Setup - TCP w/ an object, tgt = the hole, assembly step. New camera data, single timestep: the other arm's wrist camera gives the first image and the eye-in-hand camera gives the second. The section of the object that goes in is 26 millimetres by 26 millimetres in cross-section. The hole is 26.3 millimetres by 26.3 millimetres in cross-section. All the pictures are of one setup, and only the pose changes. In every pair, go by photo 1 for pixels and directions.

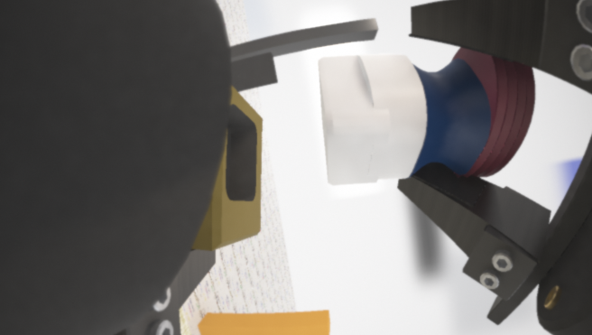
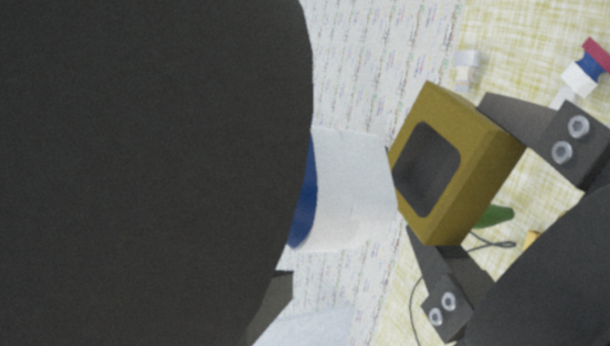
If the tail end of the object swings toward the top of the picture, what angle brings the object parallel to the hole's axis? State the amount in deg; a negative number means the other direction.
-3
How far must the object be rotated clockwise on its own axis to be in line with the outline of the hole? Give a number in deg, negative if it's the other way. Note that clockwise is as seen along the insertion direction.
-27
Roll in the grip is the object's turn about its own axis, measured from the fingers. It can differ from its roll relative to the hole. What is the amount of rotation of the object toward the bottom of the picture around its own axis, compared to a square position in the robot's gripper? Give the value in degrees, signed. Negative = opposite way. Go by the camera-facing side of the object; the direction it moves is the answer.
+21
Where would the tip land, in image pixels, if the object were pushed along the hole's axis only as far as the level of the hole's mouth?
(233,126)
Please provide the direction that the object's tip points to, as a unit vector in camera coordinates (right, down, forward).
[-0.98, 0.06, 0.17]

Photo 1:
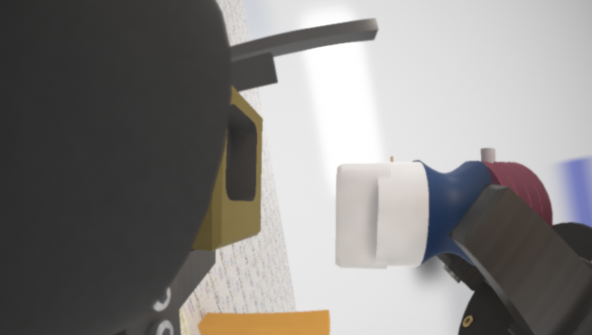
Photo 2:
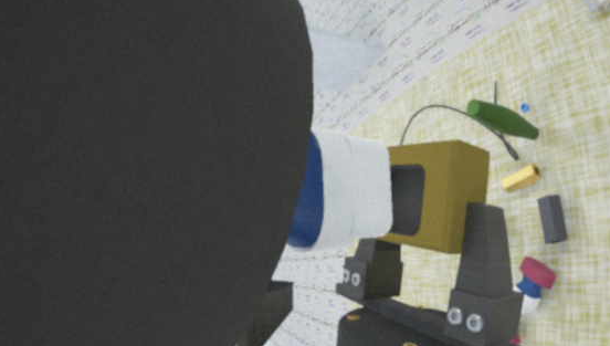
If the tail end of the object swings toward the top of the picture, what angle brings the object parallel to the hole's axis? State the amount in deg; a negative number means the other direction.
0
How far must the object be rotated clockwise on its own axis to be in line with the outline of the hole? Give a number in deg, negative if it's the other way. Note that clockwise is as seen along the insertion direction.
+7
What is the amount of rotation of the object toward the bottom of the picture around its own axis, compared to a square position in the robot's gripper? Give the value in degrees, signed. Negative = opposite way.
0
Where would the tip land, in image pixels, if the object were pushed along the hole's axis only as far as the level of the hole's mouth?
(242,209)
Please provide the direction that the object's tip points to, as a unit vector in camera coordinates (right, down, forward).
[-0.95, 0.00, 0.32]

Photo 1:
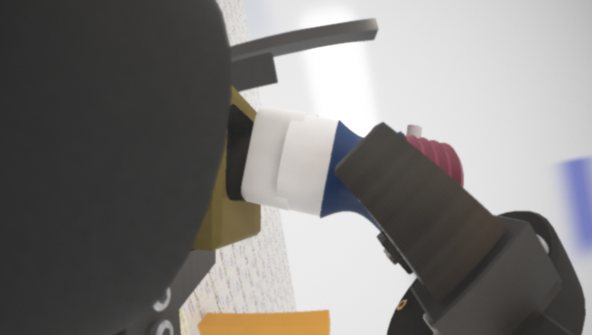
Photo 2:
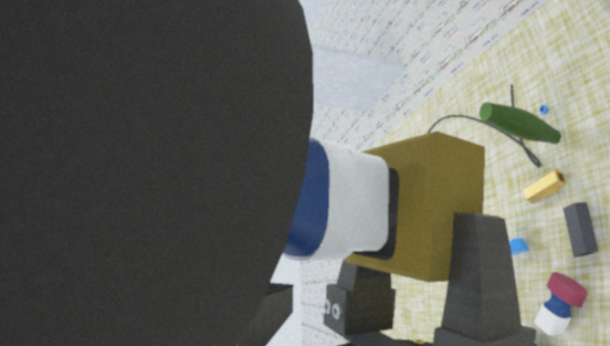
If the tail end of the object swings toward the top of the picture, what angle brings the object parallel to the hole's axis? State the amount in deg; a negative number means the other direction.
+11
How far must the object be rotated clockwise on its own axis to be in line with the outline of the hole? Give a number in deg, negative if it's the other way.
+4
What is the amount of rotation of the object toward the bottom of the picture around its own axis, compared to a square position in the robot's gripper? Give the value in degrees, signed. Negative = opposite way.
0
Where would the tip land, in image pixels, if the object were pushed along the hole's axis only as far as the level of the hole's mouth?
(246,156)
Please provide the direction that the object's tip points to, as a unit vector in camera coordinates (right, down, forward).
[-0.95, -0.20, 0.24]

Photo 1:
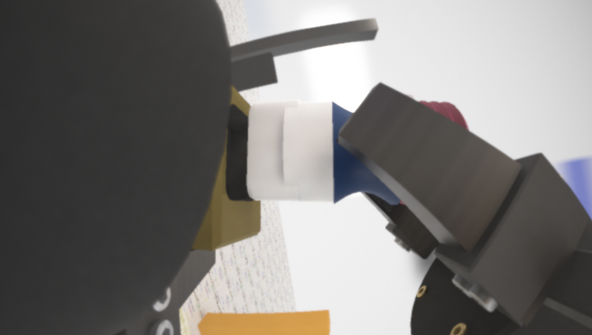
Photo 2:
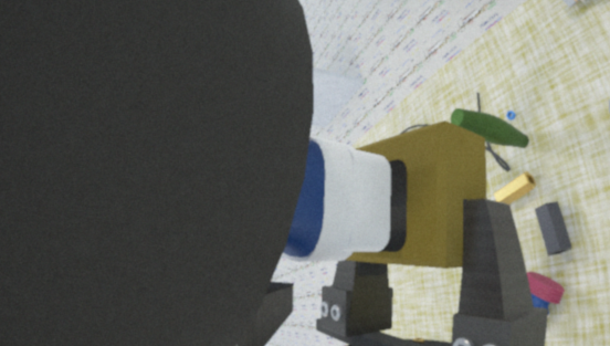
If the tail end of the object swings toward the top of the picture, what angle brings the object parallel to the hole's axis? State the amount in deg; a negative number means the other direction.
0
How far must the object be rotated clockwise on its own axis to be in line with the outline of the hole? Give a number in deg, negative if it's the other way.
0
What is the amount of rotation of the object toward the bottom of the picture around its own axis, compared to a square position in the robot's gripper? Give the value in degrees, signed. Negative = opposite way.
0
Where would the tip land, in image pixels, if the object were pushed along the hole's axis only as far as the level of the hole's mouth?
(243,156)
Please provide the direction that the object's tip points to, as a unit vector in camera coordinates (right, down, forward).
[-0.97, 0.00, 0.23]

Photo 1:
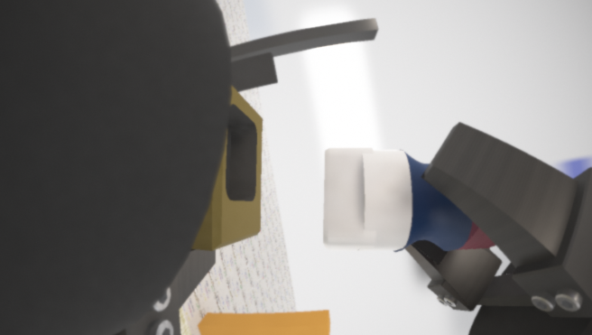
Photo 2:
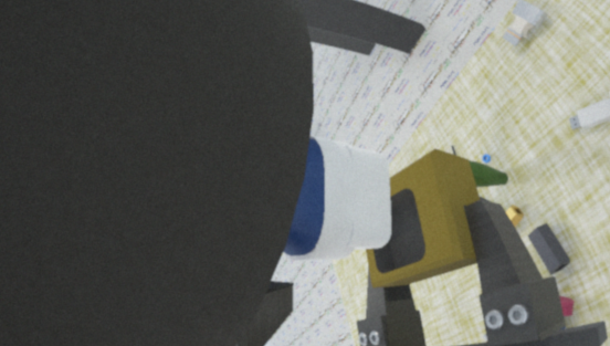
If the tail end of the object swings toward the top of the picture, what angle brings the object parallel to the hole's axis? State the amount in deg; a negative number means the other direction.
0
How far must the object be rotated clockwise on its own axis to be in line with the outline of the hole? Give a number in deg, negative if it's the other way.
-13
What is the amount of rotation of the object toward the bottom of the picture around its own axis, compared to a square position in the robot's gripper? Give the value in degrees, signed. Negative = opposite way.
+4
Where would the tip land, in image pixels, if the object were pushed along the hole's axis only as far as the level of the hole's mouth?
(246,201)
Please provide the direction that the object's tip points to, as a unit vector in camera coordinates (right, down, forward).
[-0.97, 0.00, 0.23]

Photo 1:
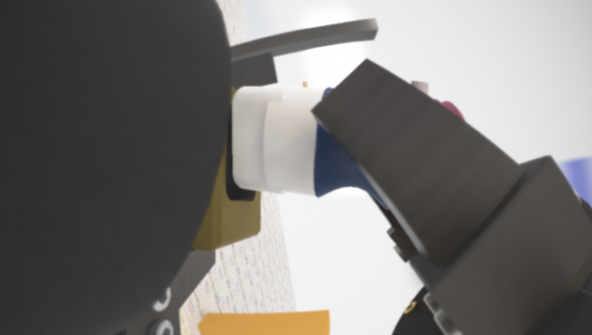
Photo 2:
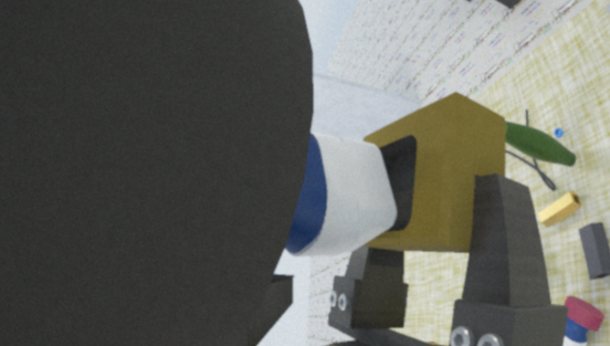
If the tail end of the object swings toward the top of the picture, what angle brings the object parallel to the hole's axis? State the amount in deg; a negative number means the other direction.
+7
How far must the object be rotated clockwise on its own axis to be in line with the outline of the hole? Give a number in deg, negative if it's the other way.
+22
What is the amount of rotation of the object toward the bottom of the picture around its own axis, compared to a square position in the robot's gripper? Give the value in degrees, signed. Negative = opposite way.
+22
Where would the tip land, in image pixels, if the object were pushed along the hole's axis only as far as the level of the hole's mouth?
(239,134)
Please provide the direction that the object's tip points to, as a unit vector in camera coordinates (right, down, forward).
[-0.93, -0.15, 0.33]
